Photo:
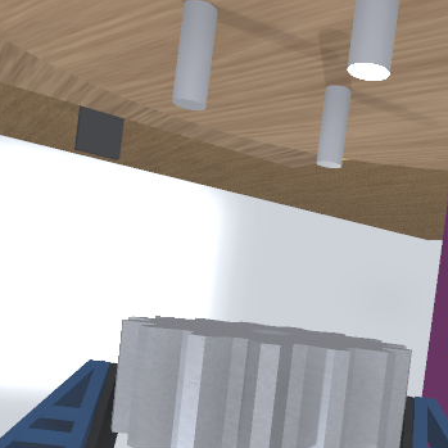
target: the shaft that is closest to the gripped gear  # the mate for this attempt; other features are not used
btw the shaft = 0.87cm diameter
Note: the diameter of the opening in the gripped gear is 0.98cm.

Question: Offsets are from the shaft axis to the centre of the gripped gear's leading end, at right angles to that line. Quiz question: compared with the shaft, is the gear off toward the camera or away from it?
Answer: Toward it
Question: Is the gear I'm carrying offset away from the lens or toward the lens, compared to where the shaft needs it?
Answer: It's offset toward the lens.
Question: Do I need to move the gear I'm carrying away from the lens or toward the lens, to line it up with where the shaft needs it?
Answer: I need to move it away from the lens.
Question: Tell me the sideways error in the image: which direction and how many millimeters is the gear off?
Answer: Left, 13 mm
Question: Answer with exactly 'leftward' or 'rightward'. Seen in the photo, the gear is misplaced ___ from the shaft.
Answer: leftward
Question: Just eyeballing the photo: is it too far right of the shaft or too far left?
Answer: It's too far left.
